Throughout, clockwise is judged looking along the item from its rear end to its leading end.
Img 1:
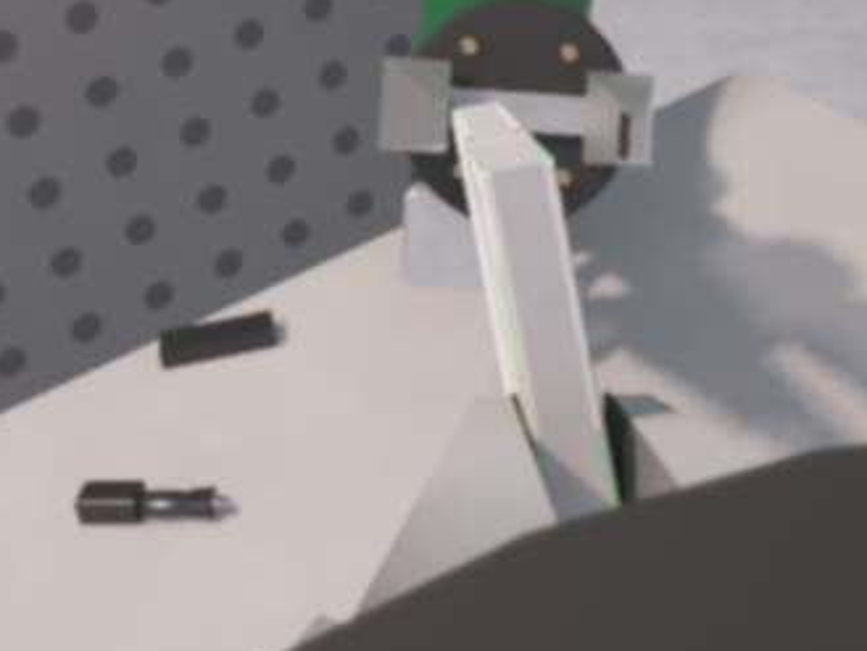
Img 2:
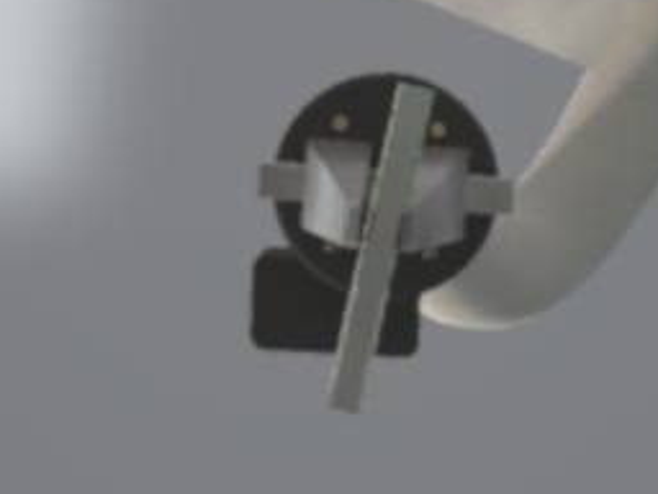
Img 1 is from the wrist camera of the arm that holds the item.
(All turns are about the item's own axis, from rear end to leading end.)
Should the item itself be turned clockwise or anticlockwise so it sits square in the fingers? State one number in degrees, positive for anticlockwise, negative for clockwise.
-9

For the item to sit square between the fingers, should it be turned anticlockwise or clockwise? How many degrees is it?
clockwise, 9°

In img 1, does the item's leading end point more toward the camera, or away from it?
away
